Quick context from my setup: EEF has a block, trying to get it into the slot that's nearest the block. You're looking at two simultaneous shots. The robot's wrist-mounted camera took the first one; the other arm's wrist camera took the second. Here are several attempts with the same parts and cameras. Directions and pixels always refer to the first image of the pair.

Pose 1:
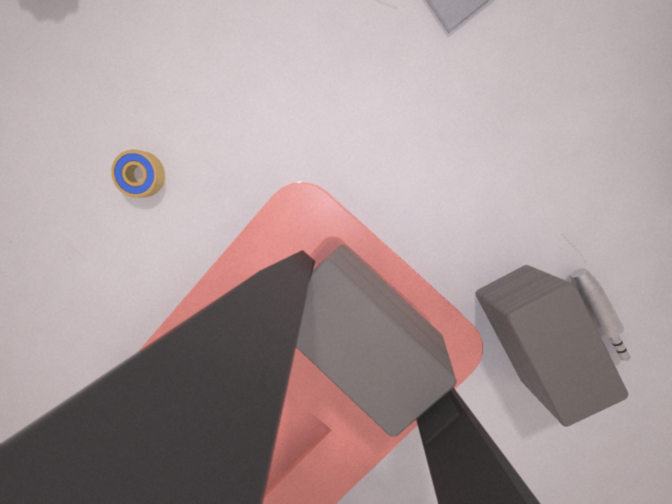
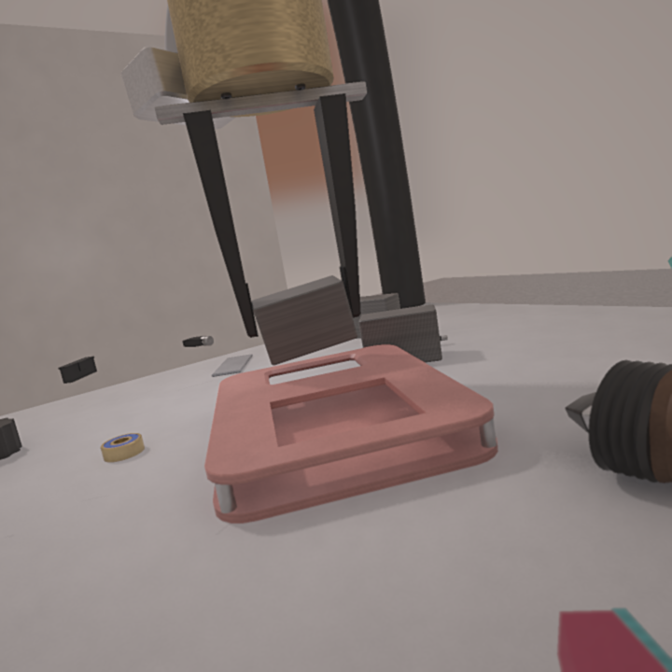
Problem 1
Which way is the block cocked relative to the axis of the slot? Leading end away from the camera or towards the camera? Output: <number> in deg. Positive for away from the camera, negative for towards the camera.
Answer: 2.4
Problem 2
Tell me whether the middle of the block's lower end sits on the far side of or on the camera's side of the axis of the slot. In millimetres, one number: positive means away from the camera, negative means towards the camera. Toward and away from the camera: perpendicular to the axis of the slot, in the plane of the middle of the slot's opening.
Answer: -1.0
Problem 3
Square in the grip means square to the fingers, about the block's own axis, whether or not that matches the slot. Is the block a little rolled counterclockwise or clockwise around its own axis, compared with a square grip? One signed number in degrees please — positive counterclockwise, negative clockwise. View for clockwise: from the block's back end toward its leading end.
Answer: 0.3
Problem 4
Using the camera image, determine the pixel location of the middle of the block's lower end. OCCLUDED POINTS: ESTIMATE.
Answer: [368, 313]
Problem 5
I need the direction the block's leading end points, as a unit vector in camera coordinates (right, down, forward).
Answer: [0.18, -0.14, 0.97]

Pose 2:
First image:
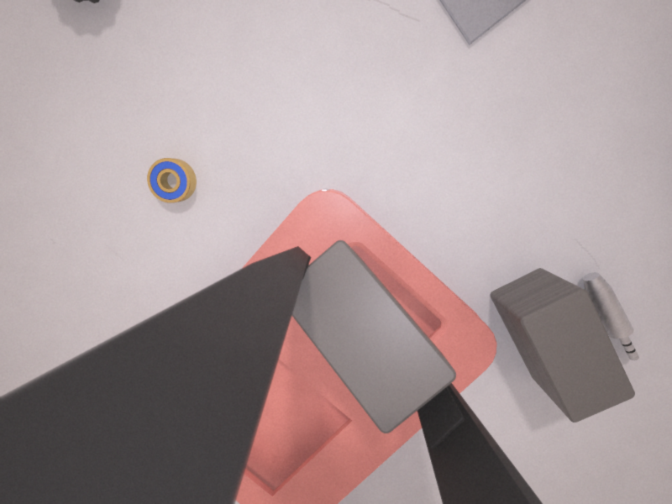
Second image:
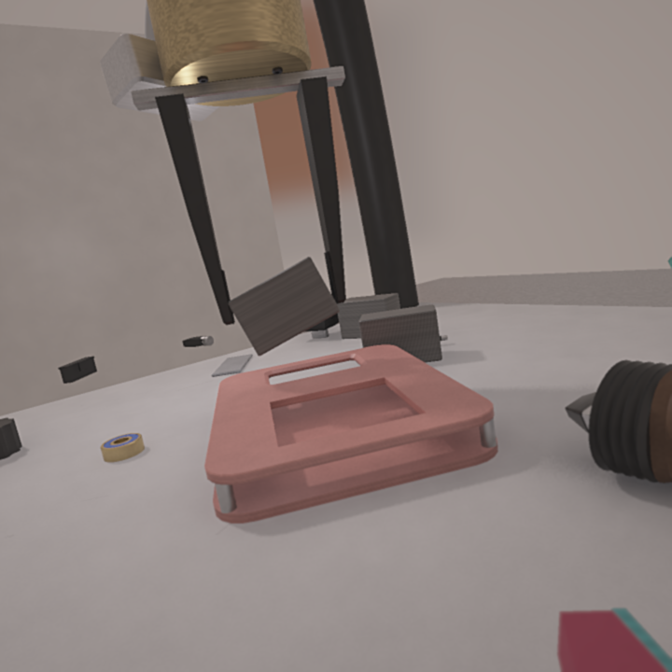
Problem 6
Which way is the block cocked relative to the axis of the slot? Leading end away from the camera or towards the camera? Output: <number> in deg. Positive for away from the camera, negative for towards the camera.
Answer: 19.8
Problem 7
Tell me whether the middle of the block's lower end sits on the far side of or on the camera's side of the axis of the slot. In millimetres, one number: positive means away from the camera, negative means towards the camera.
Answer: -2.4
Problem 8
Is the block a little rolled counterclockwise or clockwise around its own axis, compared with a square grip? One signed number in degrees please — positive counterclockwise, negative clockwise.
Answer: -7.7
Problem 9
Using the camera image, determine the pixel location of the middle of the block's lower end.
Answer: [371, 325]
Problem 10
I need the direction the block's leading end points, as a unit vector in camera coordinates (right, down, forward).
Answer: [0.19, 0.13, 0.97]

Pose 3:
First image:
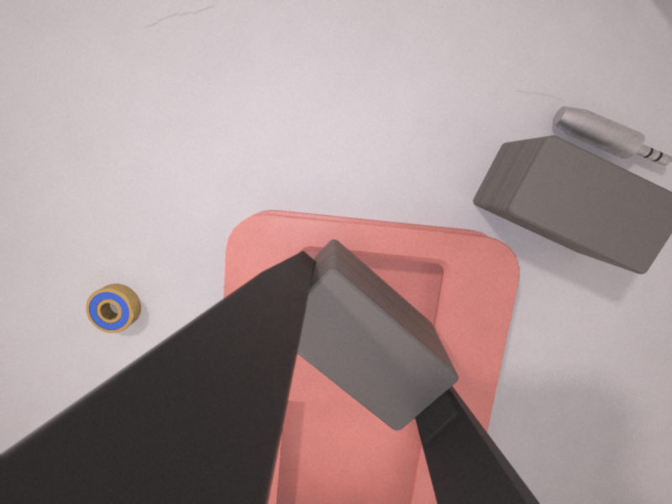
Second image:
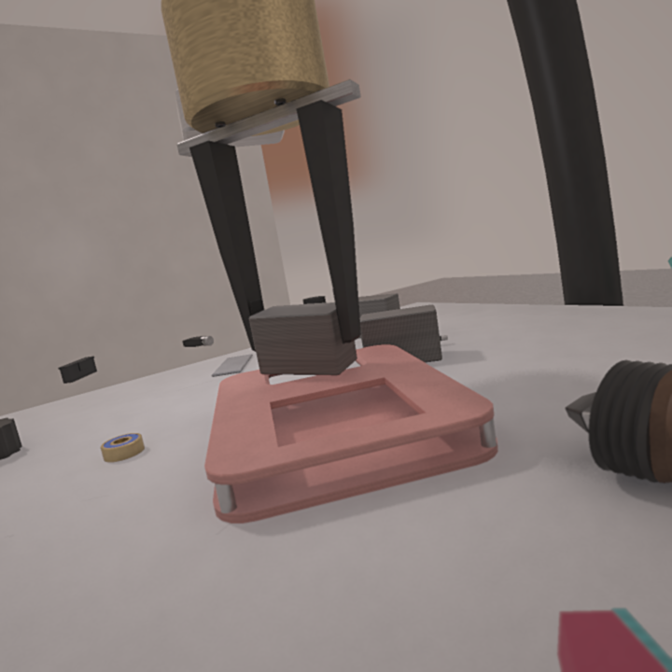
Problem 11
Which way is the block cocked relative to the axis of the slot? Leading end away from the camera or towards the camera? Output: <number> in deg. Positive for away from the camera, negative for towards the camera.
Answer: -3.9
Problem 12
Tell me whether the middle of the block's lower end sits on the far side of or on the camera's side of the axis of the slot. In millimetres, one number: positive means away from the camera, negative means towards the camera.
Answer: 2.4
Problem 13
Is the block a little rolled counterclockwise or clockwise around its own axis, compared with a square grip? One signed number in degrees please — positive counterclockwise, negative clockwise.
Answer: -0.2
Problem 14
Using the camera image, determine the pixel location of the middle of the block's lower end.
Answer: [360, 306]
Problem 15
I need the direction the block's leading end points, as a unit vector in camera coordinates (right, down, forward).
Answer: [0.03, -0.27, 0.96]
